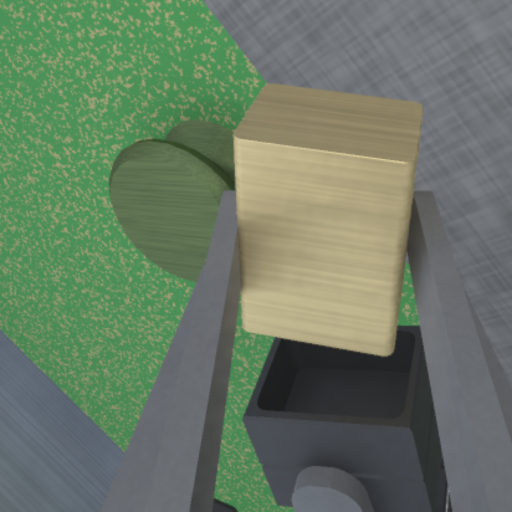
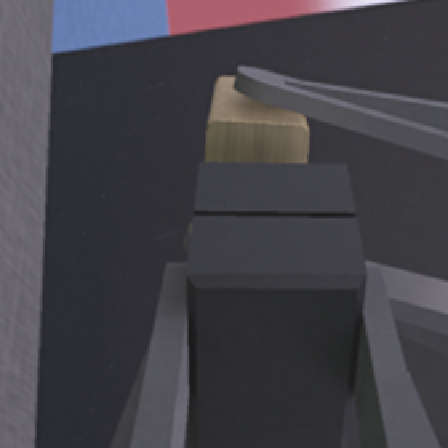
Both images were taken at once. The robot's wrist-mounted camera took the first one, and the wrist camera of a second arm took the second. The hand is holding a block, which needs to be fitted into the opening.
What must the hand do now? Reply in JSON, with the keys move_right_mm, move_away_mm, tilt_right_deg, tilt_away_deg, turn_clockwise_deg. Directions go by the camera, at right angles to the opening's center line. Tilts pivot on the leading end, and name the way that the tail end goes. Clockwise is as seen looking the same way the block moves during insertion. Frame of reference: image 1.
{"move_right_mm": -1.1, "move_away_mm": -2.1, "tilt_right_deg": -13, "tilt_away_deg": 7, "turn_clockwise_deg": 3}
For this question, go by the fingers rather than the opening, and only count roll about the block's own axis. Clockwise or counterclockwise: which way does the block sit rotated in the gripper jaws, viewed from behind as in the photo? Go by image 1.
Clockwise
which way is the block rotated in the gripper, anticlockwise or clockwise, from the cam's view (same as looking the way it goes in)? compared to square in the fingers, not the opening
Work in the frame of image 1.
clockwise
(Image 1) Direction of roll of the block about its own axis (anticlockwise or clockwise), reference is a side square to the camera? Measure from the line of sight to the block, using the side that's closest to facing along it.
clockwise
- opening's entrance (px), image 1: [338, 368]
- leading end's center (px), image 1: [325, 304]
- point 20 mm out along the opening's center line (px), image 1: [310, 278]
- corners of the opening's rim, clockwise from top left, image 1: [285, 327], [416, 331], [403, 419], [253, 409]
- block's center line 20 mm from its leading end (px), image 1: [329, 207]
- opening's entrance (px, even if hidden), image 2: [270, 245]
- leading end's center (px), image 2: [253, 197]
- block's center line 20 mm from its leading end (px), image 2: [252, 159]
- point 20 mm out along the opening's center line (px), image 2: [268, 170]
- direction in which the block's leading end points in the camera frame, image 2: [0.09, 0.23, -0.97]
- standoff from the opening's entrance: 12.0 mm
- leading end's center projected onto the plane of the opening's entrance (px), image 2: [253, 245]
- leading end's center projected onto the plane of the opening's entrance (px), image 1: [341, 356]
